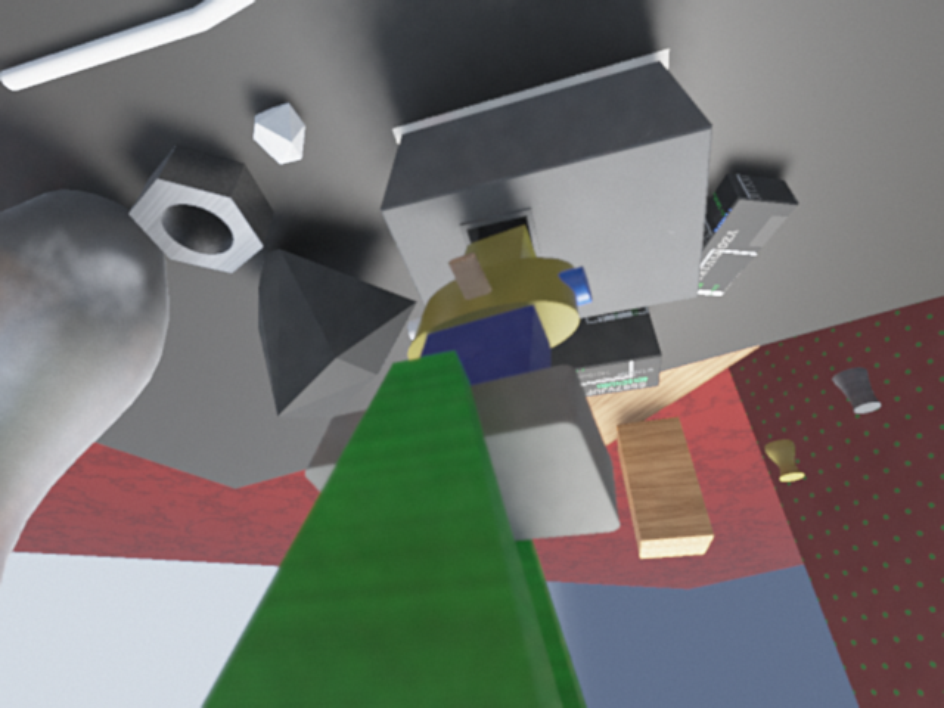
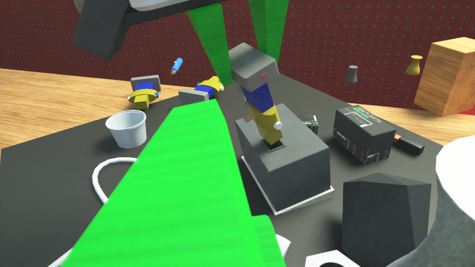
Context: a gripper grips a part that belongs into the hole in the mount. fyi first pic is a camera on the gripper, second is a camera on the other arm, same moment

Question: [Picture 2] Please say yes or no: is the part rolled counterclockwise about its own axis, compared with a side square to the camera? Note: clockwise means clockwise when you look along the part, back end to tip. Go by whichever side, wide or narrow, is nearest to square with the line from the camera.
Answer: yes

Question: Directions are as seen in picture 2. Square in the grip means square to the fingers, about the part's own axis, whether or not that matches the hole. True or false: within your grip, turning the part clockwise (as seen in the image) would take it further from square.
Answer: False

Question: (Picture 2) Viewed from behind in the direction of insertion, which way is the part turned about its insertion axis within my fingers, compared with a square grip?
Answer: Anticlockwise

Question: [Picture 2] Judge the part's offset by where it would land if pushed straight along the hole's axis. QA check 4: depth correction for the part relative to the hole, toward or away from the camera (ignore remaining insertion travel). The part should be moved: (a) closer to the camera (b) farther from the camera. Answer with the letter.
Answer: a

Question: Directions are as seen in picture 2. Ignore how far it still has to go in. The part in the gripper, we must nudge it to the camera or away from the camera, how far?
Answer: To the camera, 0.6 mm.

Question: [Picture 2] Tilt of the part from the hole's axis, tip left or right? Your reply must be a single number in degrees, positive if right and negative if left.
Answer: 7

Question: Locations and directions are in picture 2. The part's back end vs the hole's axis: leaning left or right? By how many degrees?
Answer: 7° left

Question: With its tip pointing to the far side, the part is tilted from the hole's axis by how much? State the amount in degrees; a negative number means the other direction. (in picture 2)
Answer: 7

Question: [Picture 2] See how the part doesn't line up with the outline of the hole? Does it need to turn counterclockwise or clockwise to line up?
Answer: clockwise

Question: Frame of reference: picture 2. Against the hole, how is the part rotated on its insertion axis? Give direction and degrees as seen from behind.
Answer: Anticlockwise 9°
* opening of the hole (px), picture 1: x=501, y=241
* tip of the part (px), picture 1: x=504, y=253
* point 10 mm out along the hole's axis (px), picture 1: x=502, y=262
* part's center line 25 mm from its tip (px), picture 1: x=494, y=303
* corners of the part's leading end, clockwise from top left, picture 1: x=469, y=244, x=524, y=225, x=538, y=263, x=485, y=279
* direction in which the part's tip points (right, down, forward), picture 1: [0.15, -0.63, 0.76]
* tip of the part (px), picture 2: x=271, y=136
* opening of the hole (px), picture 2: x=272, y=142
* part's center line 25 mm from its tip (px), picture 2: x=264, y=115
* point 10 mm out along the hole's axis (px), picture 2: x=271, y=133
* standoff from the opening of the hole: 0.59 cm
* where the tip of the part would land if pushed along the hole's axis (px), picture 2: x=272, y=141
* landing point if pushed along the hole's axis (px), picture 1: x=503, y=241
